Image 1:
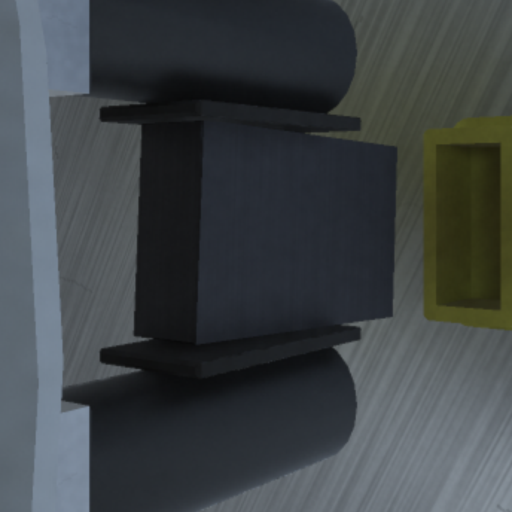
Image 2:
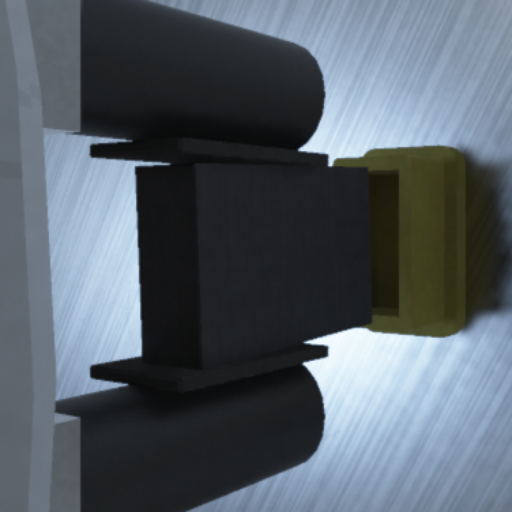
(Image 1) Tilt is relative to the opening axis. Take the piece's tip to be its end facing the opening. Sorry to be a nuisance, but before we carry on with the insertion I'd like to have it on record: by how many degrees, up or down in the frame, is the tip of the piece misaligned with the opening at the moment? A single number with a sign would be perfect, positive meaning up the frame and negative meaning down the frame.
-3°

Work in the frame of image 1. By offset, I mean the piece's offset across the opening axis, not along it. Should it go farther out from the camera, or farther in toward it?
Farther in toward the camera, 5.0 mm.

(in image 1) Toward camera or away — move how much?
5.0 mm toward the camera.

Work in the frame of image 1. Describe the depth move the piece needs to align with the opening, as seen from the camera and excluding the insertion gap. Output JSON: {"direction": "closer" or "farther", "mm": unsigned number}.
{"direction": "closer", "mm": 5.0}
